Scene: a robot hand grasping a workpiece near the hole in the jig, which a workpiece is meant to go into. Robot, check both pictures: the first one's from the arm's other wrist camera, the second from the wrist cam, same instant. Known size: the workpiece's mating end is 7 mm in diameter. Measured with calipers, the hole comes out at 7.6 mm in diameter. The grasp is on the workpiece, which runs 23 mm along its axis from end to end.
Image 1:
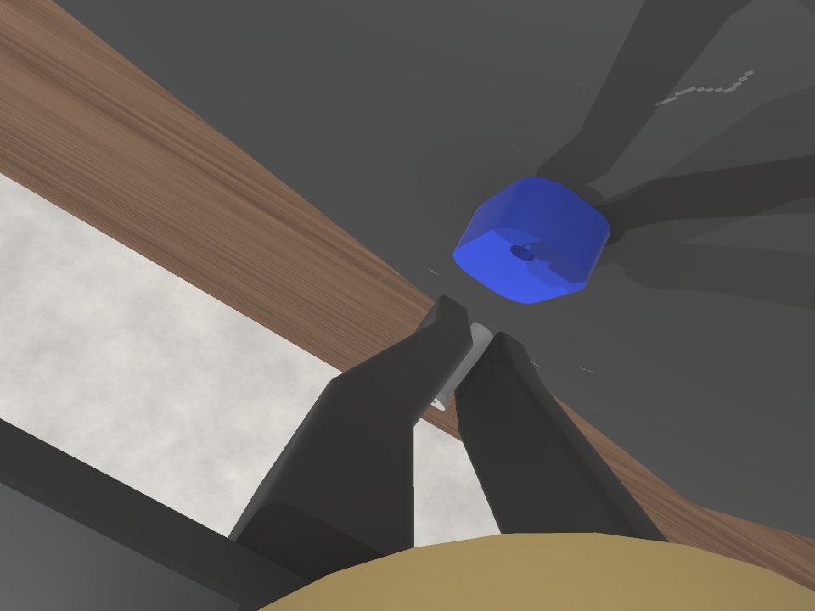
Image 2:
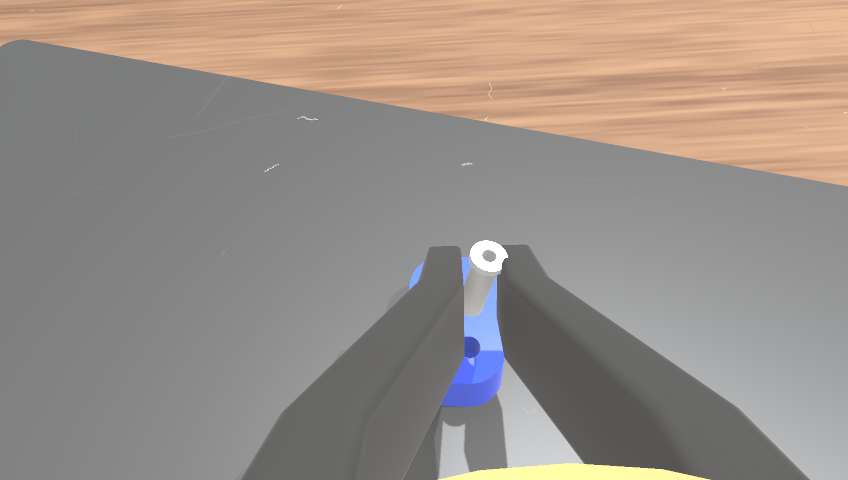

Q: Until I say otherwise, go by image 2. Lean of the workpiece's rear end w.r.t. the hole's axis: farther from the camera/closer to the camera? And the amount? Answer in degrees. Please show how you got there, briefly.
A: Tip at (469, 305)
20 mm back along its center line: (486, 263)
If it were straight, that would be at (471, 264)
The difference has a component of 1.7 px farther from the camera
At about 3.29 px/mm, that's 1.7 / 3.29 = 0.5 mm
Its rear end leans asin(0.5 / 20) = 1° that way, so its tip points closer to the camera
Final answer: Farther, 1°

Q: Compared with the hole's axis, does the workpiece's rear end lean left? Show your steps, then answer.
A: Tip at (469, 305)
20 mm back along its center line: (486, 263)
If it were straight, that would be at (471, 264)
The difference has a component of 14.9 px right
At about 4.02 px/mm, that's 14.9 / 4.02 = 3.7 mm
Its rear end leans asin(3.7 / 20) = 11° that way, so its tip points left
Final answer: No

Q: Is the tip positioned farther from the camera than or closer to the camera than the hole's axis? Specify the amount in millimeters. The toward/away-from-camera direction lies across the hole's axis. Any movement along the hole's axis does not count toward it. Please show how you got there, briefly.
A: Image 2: tip at (469, 305), hole at (468, 347)
Image 1: tip at (483, 331), hole at (522, 253)
Let g be the gap along the axis, d the offset away from image 2's camera, and s the offset to the right in image 2
s ≈ 0.1 mm
In image 2 it looks 11.3 mm out along the axis: 0.46 g + 0.89 d = 11.3
In image 1 it looks 23.1 mm out along the axis: 0.9 g + 0.41 d - 0.15 s = 23.1
Solving: g = 26.0 mm, d = -0.8 mm
Final answer: Closer, 0.8 mm
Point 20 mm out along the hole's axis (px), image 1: (492, 313)
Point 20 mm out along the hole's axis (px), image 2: (469, 314)
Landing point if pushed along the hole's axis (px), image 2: (468, 349)
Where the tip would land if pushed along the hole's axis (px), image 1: (523, 252)
